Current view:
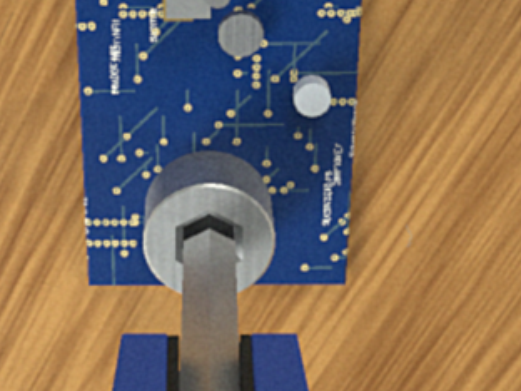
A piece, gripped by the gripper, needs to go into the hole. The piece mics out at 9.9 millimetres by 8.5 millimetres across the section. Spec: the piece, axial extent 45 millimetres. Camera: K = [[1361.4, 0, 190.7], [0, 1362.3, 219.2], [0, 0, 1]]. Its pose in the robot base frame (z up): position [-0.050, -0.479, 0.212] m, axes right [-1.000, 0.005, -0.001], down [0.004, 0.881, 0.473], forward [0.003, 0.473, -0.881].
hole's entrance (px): [209, 243]
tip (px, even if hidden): [209, 251]
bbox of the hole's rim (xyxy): [182, 218, 235, 268]
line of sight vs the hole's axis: 29 deg
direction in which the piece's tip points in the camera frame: [0.01, -0.54, 0.84]
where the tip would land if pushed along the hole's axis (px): [209, 247]
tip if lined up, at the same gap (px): [209, 248]
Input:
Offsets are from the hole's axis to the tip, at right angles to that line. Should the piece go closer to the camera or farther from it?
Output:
Closer
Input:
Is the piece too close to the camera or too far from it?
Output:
Too far
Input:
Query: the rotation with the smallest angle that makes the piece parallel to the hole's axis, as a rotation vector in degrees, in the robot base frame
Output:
[5, -1, 0]
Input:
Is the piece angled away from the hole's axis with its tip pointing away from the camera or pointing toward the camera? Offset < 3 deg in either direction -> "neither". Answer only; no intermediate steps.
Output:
toward
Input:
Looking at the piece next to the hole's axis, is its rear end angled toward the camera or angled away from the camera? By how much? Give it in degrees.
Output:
away, 5 deg
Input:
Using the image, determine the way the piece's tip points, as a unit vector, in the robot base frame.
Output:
[-0.01, -0.08, -1.00]
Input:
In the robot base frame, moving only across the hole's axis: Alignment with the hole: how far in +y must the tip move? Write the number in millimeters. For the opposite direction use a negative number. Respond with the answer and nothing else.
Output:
-1
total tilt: 5 deg
